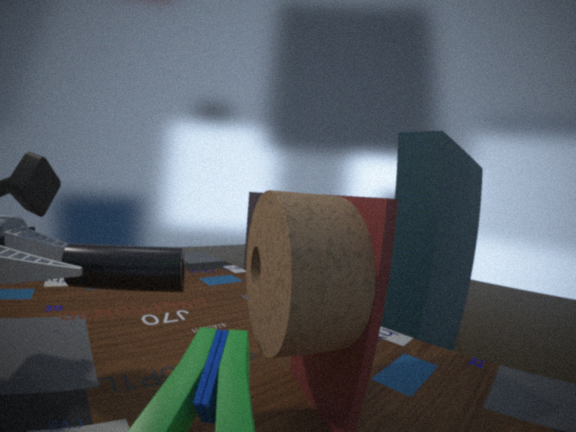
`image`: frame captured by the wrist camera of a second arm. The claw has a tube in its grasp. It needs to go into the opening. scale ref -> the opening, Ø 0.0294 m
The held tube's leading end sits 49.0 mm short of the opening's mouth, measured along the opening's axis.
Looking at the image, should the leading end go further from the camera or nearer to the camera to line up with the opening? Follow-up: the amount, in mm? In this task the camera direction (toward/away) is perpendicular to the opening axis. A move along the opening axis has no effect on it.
Hard to tell from this view: probably between 1 mm further and 15 mm further. I'd look again from closer, or from another side.
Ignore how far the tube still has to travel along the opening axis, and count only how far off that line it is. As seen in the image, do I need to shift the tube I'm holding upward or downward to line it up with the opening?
upward
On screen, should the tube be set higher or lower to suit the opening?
higher
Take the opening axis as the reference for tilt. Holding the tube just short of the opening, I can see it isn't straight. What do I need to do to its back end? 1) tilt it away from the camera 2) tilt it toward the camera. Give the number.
2
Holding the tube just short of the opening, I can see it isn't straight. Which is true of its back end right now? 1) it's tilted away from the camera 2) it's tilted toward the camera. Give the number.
1
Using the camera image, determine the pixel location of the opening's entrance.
(255, 267)
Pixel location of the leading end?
(182, 269)
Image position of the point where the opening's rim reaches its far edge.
(250, 267)
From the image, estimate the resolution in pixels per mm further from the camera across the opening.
0.3
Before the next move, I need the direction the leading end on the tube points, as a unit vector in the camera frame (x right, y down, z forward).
[0.96, 0.02, 0.27]
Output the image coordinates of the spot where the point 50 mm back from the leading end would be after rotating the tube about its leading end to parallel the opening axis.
(108, 265)
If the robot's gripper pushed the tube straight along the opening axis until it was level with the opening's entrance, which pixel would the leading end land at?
(256, 271)
